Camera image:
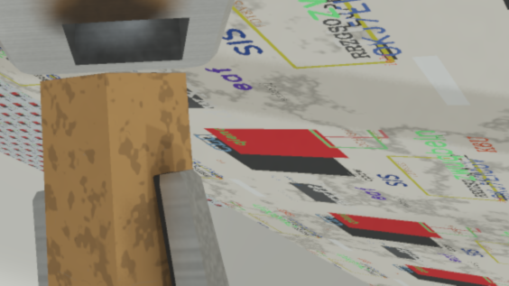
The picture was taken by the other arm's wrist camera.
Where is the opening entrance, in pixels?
(127, 43)

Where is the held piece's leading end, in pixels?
(111, 76)

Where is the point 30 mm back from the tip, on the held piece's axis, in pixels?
(121, 234)

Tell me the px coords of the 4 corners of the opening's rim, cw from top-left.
(61, 24), (189, 17), (182, 60), (75, 65)

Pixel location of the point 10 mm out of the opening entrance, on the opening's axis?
(129, 91)

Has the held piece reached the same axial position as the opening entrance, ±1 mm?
No

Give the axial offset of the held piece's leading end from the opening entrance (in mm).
6.4 mm

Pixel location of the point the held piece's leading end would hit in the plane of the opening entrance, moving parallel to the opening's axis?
(110, 46)

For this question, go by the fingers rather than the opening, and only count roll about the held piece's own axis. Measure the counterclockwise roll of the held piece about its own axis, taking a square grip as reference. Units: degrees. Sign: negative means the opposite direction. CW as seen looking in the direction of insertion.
+14

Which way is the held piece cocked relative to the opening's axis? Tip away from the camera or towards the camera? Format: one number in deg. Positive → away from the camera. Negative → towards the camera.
-15

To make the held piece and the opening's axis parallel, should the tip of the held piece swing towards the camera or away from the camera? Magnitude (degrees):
Away, 15°

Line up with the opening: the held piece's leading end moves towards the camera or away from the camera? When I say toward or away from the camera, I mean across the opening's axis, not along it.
Towards

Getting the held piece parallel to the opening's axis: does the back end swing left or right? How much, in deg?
Left, 1°
